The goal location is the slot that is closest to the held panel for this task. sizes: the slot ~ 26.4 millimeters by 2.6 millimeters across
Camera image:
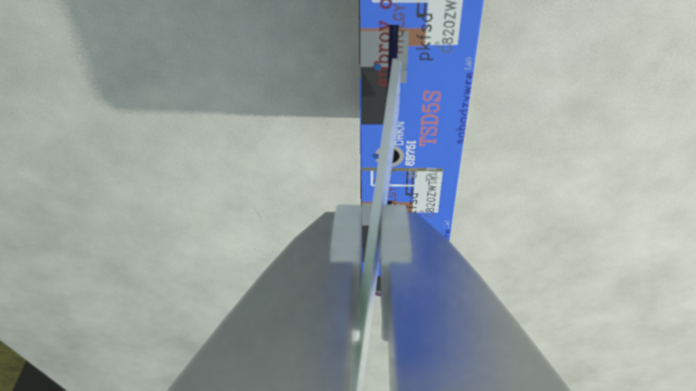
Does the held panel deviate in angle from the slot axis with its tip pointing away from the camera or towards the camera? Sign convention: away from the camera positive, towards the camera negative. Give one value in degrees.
-23
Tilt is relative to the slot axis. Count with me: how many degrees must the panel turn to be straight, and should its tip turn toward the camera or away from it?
23 degrees, away from the camera.
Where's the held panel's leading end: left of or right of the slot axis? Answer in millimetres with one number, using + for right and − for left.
0.8
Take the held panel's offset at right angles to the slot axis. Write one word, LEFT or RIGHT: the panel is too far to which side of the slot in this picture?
RIGHT
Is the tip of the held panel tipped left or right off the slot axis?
right
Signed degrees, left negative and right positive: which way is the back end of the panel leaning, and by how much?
-9°
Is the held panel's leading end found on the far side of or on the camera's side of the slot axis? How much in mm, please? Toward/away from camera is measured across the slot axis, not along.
camera's side, 0.6 mm
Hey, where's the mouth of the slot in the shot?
(392, 66)
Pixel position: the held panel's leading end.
(396, 85)
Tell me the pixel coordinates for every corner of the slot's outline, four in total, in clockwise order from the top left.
(389, 24), (398, 24), (395, 104), (386, 104)
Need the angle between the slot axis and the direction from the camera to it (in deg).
34°
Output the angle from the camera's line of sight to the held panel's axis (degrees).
59°
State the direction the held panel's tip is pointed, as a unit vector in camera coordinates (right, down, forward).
[0.14, -0.90, 0.41]
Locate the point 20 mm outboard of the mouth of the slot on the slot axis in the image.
(394, 110)
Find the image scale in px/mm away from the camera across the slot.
3.0
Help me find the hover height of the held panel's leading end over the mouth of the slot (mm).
10.0 mm
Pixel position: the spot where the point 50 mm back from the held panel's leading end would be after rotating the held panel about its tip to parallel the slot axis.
(402, 227)
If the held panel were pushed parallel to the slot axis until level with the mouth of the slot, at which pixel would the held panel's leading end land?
(395, 64)
